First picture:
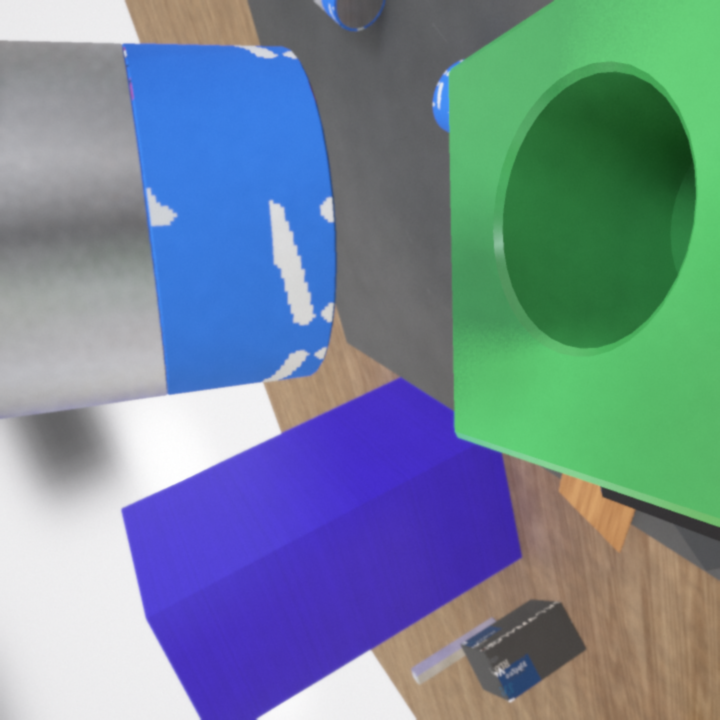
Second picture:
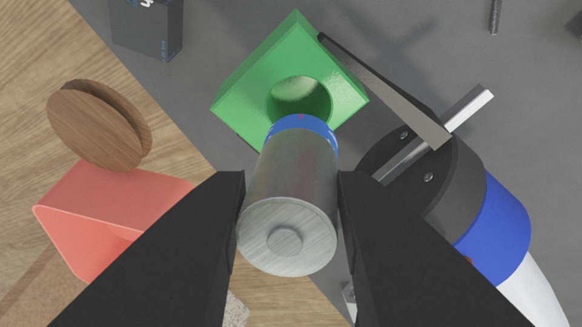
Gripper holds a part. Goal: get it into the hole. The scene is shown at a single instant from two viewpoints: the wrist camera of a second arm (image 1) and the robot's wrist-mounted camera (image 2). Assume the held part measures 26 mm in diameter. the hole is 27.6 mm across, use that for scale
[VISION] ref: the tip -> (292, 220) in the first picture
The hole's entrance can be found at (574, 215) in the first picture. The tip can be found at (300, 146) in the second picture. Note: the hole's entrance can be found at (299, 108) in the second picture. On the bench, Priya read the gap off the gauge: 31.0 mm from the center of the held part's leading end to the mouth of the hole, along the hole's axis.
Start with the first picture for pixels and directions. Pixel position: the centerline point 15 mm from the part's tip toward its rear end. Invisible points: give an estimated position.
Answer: (99, 232)
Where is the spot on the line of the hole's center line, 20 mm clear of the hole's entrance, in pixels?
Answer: (402, 211)
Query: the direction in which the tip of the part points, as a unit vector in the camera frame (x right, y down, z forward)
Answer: [0.94, -0.13, 0.31]
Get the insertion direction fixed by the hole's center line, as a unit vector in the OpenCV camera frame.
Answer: [0.92, -0.06, 0.39]
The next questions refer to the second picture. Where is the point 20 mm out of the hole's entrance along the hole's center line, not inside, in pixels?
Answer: (299, 128)
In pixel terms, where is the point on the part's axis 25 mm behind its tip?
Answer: (294, 185)
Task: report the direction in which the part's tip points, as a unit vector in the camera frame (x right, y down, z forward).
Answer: [0.10, -0.50, 0.86]
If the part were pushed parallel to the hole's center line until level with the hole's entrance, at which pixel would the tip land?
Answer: (299, 112)
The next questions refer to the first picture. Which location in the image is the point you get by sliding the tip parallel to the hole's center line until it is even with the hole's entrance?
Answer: (585, 226)
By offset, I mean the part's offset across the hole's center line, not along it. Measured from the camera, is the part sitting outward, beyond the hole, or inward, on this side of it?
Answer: Inward
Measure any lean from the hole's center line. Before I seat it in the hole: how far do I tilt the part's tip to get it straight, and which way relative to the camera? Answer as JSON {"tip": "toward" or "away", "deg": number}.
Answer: {"tip": "away", "deg": 3.6}
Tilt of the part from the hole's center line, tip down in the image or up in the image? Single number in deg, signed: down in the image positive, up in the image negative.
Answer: -4.5
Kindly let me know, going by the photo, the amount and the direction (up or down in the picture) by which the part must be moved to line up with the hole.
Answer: Up, 1.0 mm
